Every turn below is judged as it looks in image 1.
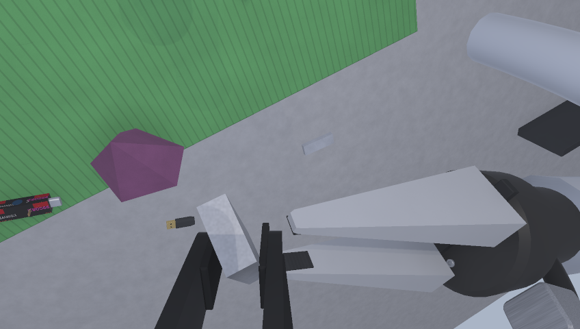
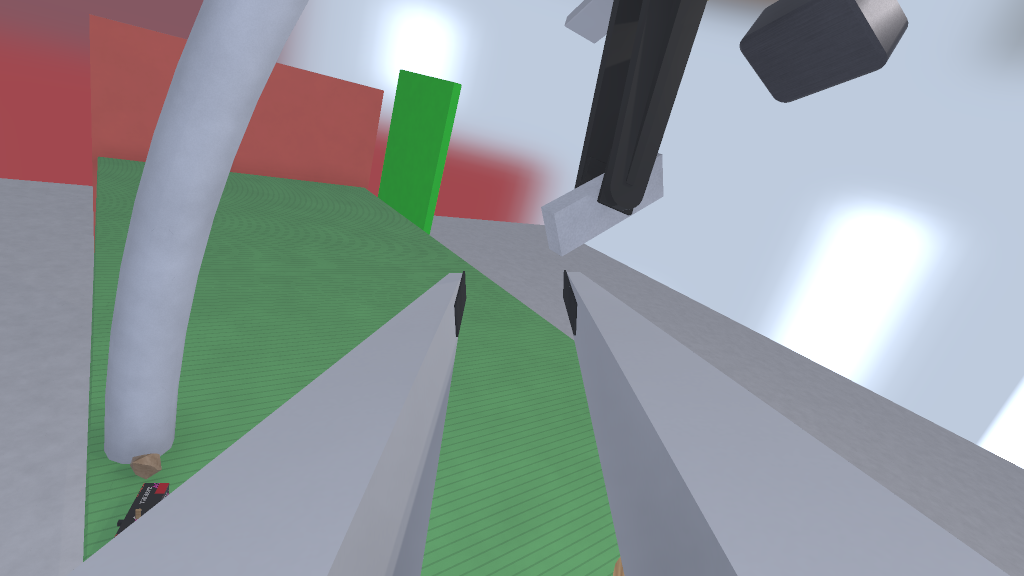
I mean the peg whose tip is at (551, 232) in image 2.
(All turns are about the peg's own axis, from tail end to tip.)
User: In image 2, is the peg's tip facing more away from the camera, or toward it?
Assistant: Toward

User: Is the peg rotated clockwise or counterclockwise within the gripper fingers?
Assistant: Counterclockwise
